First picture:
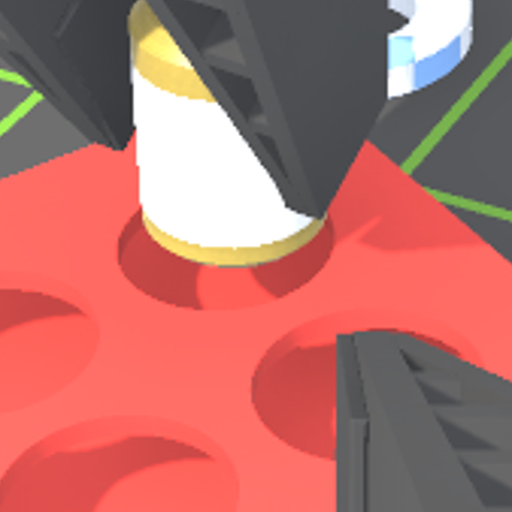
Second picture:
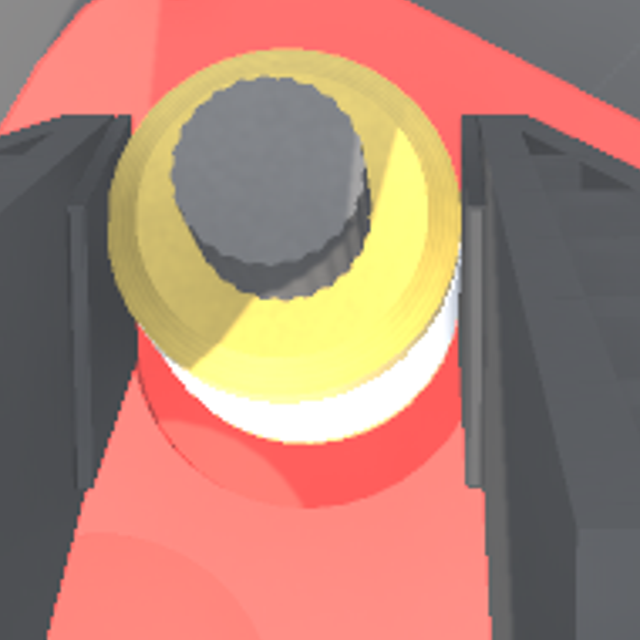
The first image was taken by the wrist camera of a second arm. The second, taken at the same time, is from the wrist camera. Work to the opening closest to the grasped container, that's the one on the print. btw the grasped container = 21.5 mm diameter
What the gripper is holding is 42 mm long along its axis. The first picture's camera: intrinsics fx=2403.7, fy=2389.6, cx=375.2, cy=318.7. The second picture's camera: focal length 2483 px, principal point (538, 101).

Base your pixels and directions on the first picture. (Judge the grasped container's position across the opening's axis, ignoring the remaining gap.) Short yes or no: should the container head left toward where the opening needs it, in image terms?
Yes
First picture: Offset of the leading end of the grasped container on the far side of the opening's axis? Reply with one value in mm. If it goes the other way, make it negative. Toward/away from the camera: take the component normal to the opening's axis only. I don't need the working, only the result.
1.6
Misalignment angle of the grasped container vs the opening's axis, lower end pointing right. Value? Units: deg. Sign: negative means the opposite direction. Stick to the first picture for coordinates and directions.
-3
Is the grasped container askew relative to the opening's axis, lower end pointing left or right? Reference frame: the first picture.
left
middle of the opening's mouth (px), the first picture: (225, 241)
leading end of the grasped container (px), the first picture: (235, 223)
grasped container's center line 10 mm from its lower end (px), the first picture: (232, 152)
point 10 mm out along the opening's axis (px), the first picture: (218, 172)
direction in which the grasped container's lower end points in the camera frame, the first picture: [0.00, 0.78, 0.63]
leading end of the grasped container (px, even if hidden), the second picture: (310, 296)
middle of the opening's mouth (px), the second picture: (309, 328)
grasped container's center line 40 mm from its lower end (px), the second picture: (270, 177)
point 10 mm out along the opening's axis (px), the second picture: (295, 310)
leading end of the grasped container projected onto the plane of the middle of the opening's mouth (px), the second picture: (311, 298)
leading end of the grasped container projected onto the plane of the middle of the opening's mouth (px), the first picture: (236, 232)
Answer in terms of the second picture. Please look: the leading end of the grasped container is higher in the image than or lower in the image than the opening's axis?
higher
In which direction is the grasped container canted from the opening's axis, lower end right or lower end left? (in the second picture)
left
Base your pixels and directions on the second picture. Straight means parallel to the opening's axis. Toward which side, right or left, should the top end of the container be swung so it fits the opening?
left
